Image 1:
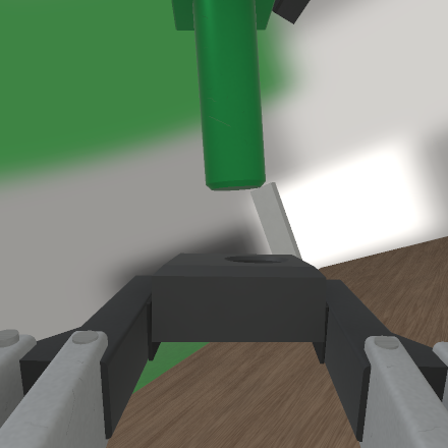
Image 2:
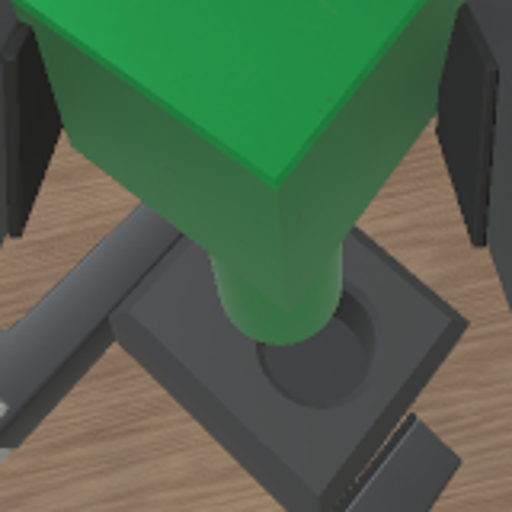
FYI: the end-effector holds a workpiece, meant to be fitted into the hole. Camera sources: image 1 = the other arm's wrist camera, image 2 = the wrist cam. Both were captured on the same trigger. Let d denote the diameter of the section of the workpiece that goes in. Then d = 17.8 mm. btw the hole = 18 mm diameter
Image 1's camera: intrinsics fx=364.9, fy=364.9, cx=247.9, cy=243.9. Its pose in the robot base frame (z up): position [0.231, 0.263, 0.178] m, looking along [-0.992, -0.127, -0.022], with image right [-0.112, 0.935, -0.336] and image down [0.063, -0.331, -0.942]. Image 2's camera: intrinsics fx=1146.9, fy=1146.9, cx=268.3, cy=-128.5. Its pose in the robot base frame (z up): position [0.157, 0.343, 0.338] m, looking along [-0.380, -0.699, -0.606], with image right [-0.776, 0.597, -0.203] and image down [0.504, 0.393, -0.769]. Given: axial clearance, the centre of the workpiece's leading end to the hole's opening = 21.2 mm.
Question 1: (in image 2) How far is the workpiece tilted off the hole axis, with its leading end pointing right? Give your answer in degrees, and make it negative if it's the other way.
4
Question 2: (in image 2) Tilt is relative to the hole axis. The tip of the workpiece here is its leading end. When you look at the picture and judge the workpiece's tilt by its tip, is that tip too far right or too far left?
The tip is too far right.
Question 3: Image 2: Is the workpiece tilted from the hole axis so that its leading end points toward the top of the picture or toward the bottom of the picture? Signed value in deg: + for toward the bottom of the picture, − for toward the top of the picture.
3
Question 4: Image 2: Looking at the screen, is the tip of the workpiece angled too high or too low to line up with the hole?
Too low
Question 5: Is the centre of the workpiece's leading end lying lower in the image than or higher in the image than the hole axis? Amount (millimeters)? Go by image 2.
higher, 2.5 mm
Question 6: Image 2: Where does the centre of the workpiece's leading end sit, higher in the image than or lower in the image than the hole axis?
higher
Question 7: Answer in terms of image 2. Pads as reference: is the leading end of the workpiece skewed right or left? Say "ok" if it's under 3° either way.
right
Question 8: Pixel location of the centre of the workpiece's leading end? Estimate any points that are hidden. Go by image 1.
(236,188)
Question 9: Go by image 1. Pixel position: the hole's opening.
(257,259)
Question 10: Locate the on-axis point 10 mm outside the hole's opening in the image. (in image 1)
(257,226)
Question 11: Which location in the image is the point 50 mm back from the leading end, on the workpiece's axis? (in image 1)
(224,12)
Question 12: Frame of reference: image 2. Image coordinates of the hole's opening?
(319,338)
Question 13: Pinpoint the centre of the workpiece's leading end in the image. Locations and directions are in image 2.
(280,284)
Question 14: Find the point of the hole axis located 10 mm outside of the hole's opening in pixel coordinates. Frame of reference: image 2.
(323,322)
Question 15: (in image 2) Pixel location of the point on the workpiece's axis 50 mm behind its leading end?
(263,131)
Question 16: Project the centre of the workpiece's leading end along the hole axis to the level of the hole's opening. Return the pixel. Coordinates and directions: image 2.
(276,322)
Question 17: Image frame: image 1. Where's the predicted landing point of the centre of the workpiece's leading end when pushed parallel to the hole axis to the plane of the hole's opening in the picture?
(235,259)
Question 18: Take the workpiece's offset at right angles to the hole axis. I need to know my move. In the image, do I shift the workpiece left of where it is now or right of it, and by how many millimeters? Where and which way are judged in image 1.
Right of it, 6.7 mm
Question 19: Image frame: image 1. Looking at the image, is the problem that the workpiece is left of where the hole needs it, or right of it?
It's left of it.
